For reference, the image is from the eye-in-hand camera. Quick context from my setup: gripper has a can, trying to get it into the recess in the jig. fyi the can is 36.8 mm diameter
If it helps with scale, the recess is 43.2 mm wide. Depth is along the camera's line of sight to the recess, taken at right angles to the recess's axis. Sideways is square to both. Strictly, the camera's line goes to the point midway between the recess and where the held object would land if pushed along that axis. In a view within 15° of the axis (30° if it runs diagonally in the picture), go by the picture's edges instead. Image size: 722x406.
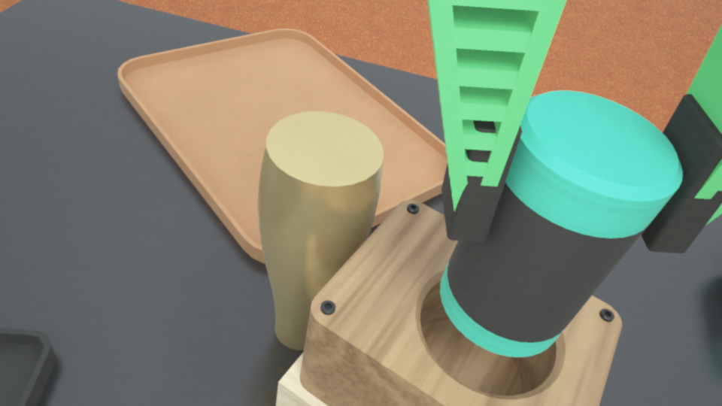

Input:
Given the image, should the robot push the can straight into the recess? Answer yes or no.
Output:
Yes. It's lined up and straight, so guide it straight in.
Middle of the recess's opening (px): (490, 325)
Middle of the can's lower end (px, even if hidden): (498, 304)
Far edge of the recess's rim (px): (515, 282)
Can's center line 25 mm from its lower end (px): (530, 251)
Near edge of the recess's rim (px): (459, 376)
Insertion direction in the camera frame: [-0.16, 0.70, 0.69]
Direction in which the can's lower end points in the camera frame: [-0.17, 0.70, 0.69]
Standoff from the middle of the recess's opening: 8 mm
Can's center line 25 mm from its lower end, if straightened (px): (529, 251)
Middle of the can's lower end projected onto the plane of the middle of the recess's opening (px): (489, 319)
